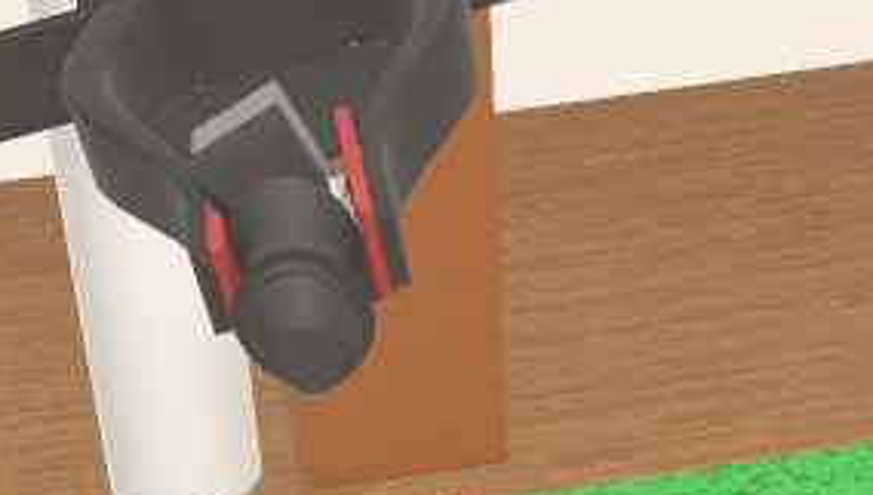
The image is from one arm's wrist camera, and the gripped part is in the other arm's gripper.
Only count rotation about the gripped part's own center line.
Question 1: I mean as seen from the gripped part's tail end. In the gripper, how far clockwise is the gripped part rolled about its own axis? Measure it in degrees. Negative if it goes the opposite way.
17

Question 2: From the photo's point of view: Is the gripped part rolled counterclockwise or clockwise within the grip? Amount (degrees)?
17 deg counterclockwise

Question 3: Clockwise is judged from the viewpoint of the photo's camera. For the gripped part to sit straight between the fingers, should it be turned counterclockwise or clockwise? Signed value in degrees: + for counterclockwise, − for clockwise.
-17

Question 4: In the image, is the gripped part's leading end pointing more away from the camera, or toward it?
toward

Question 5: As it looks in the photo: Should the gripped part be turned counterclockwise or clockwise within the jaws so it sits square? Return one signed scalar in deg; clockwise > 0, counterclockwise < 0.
17
